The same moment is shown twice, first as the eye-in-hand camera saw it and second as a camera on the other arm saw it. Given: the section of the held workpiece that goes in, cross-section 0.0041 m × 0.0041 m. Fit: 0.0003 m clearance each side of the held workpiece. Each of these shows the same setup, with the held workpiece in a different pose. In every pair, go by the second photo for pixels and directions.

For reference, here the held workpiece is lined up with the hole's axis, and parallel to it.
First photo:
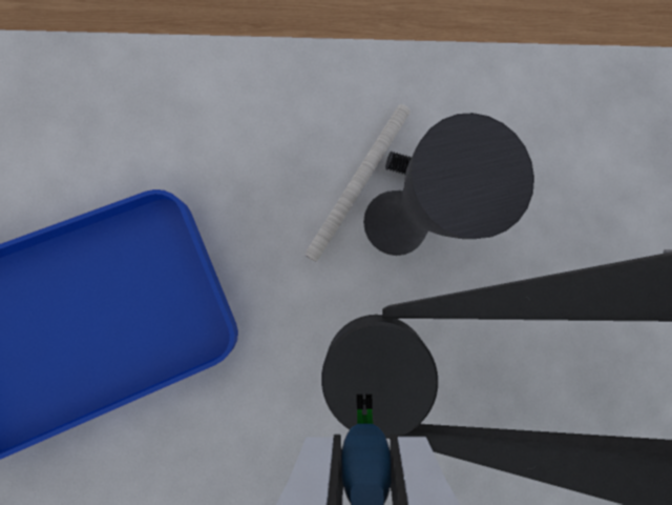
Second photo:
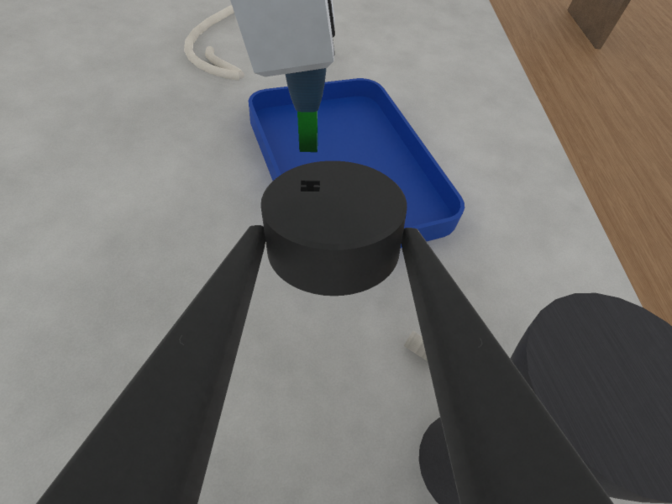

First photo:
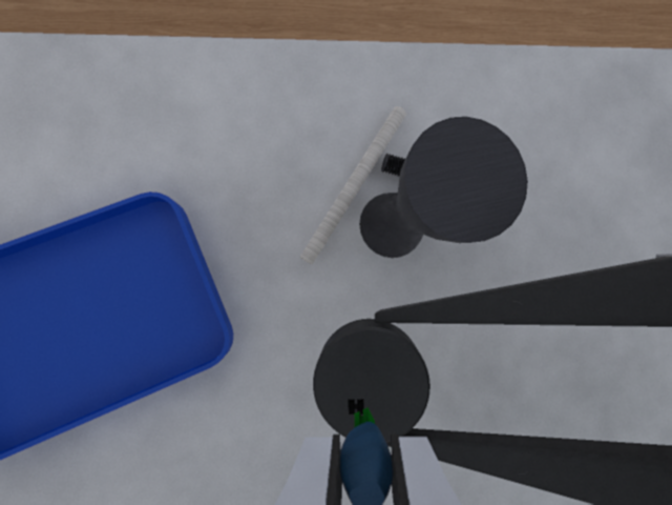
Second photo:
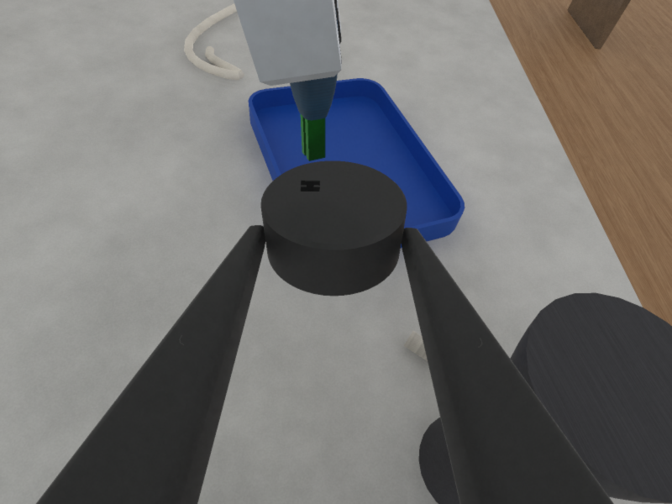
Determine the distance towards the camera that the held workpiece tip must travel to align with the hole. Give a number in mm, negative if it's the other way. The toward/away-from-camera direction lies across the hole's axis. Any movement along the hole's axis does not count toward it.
-2.6
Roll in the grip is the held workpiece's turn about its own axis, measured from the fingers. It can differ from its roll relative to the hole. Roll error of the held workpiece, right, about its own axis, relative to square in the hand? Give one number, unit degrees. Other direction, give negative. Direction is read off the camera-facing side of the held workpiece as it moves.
+25
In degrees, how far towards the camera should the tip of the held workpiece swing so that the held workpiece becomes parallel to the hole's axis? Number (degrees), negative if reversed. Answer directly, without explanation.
0
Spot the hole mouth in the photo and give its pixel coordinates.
(310, 185)
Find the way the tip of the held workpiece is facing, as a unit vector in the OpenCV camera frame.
[-0.03, 0.72, 0.69]
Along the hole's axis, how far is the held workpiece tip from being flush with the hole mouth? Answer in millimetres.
10.1 mm

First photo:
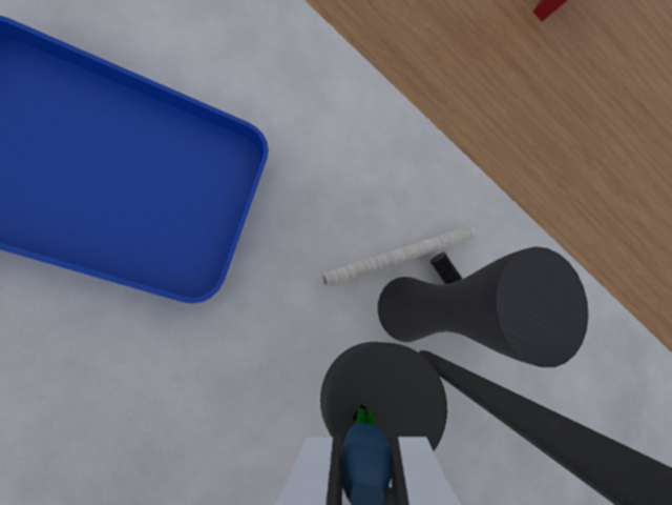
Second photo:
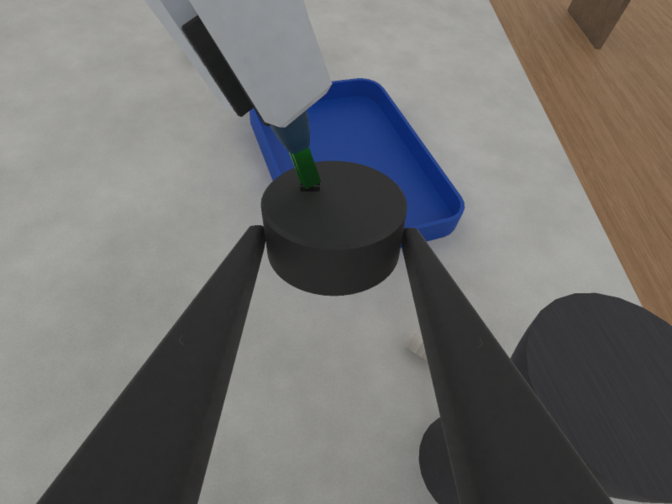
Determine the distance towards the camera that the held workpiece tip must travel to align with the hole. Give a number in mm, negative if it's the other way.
-0.1
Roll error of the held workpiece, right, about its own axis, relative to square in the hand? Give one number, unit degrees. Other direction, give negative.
-12
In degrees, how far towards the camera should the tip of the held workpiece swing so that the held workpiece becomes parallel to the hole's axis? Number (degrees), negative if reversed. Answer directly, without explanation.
-4
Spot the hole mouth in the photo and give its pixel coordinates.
(310, 185)
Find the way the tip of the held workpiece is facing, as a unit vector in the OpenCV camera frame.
[0.26, 0.73, 0.63]
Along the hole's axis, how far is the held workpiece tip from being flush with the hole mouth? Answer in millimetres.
0.9 mm
